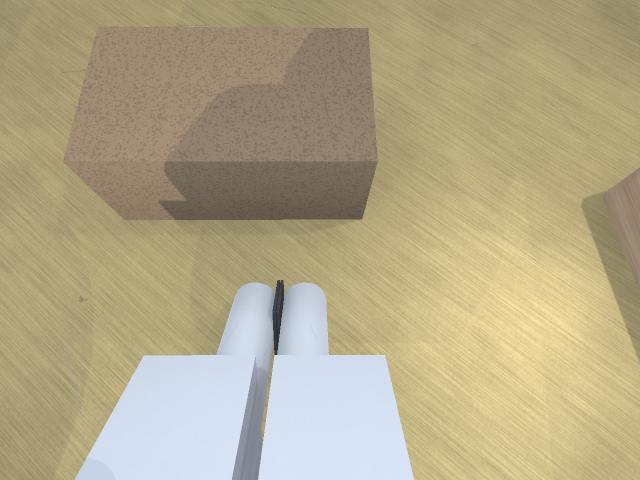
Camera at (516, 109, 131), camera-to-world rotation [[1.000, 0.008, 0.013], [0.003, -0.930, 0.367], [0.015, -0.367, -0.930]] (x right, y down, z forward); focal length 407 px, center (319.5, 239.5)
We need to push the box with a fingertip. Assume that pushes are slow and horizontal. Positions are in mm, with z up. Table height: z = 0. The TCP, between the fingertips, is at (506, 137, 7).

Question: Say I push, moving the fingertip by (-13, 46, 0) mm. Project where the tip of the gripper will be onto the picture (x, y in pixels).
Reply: (249, 172)

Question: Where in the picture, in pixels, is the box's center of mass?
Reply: (239, 129)

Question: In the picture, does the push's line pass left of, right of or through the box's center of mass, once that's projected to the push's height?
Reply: Through it

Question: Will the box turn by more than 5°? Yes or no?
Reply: No

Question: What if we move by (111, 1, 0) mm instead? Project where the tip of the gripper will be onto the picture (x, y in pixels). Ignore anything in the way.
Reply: (634, 300)

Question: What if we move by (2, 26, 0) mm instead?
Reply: (289, 226)

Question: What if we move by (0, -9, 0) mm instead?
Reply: (280, 331)

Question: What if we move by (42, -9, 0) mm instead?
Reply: (420, 332)

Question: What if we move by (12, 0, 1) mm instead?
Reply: (319, 301)
